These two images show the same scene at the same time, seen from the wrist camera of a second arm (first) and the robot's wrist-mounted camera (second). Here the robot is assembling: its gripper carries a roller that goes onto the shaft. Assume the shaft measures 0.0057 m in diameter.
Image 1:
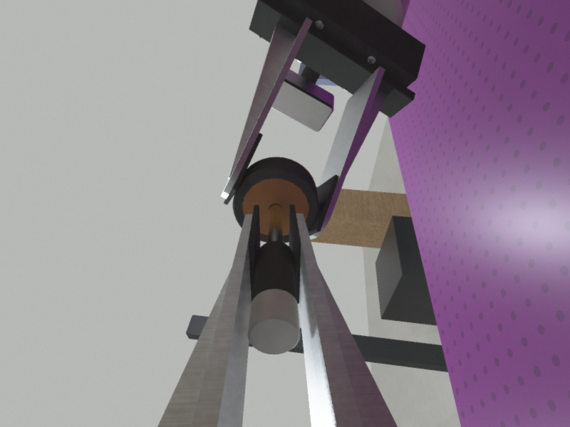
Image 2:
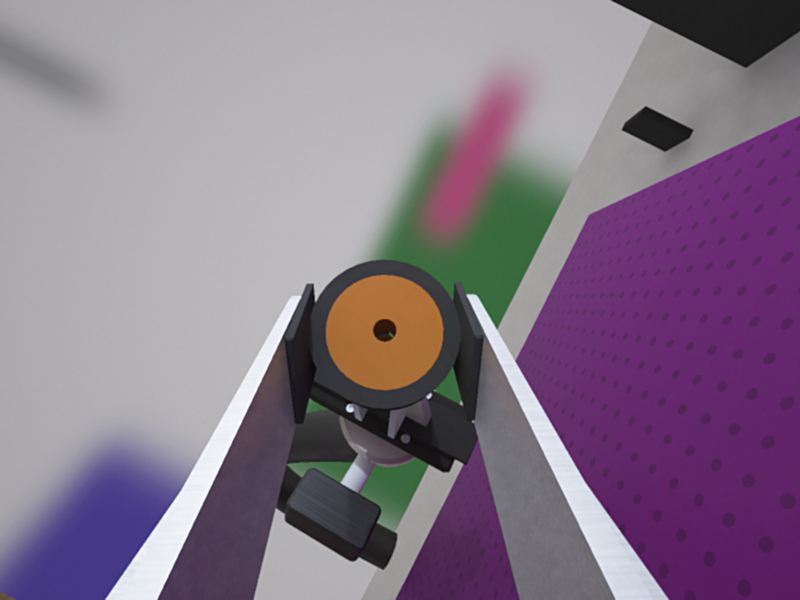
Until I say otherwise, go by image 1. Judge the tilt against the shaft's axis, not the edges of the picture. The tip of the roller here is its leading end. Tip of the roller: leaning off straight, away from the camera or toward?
Away
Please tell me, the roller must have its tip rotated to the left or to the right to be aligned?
To the right.
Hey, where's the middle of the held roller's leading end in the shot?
(275, 209)
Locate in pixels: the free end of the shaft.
(275, 210)
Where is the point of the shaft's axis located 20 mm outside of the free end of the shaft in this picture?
(275, 194)
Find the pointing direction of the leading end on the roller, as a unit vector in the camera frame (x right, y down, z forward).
[-0.02, 0.49, -0.87]
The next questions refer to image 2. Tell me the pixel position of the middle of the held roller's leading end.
(384, 341)
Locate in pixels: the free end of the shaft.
(384, 343)
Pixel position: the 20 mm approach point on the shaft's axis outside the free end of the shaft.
(384, 320)
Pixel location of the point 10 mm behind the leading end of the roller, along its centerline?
(384, 334)
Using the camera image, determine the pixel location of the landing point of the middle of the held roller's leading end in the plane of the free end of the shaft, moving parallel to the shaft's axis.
(384, 343)
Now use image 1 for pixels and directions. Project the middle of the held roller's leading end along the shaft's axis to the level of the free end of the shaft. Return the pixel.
(275, 210)
